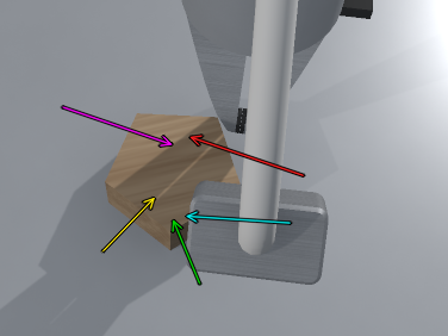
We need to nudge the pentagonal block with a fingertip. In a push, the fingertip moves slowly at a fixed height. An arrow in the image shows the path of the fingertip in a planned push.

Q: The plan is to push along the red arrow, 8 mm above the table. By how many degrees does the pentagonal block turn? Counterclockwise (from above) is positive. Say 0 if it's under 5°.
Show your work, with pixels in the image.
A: The push goes from (303, 175) to (191, 137).
In the image, it goes mostly left.
The center of mass is at (174, 176). Projected to the push's height, it's at (174, 181).
The push's line passes above the center of mass.
Pushing left, above the center of mass, turns it counterclockwise.
Answer: 35
